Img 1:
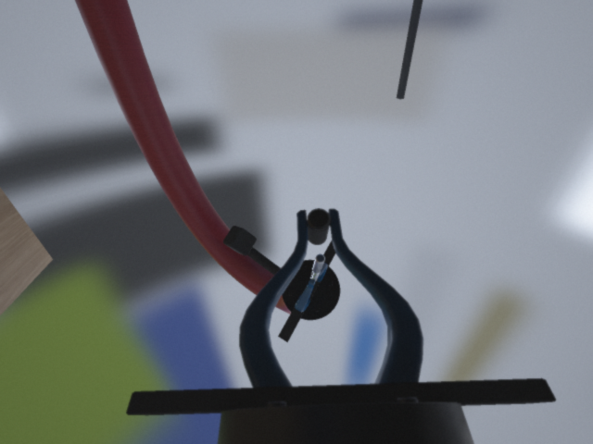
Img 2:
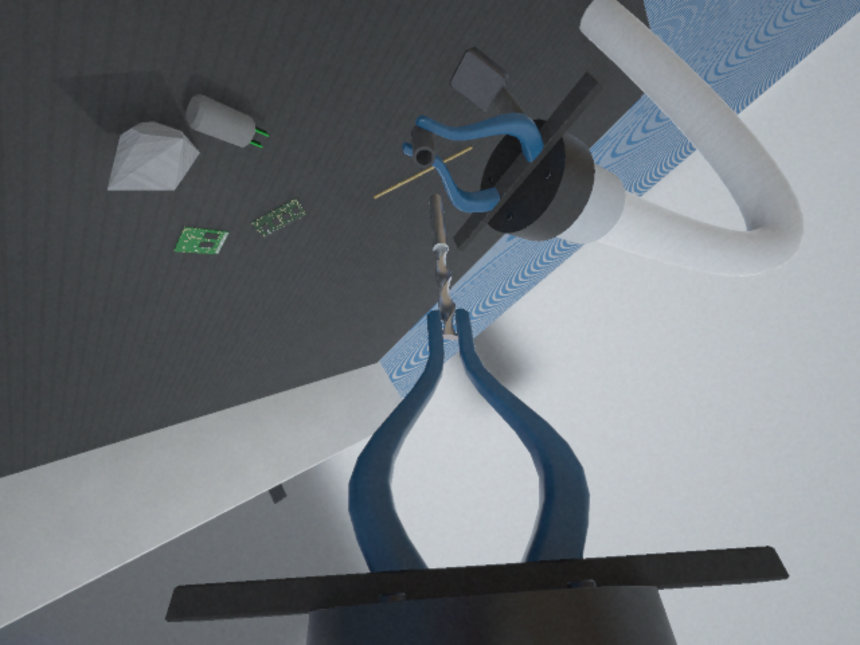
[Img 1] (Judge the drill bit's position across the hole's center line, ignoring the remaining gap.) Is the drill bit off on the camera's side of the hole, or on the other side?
the camera's side
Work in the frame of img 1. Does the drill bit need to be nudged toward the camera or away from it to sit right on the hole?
Away from it
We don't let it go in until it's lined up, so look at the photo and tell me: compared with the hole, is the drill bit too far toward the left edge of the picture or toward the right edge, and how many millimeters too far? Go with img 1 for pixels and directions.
Toward the right edge, 3.9 mm
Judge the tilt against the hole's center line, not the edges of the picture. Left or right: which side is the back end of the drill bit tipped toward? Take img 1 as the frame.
Left
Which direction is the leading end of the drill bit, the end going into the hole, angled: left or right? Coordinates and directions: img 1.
right
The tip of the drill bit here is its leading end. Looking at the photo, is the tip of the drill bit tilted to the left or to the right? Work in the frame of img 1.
To the right.
